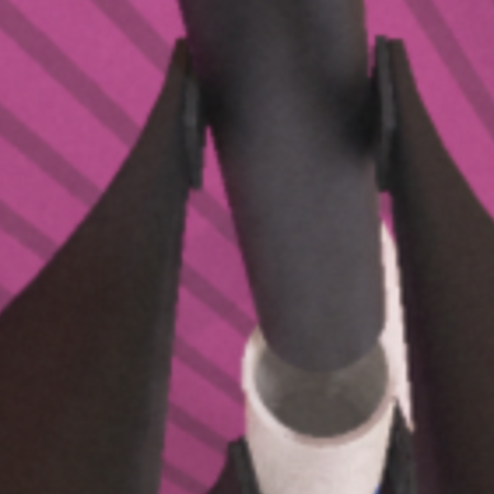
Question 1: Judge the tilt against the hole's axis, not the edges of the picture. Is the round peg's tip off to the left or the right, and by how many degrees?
The right, 6°

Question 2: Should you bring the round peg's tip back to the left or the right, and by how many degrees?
The left, 6°

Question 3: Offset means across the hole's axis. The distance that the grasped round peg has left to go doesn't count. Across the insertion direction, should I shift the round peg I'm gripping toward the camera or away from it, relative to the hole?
I should shift it toward the camera.

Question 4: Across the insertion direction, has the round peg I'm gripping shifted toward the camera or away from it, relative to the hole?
It has shifted away from the camera.

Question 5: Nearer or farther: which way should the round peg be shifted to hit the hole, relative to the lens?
Nearer
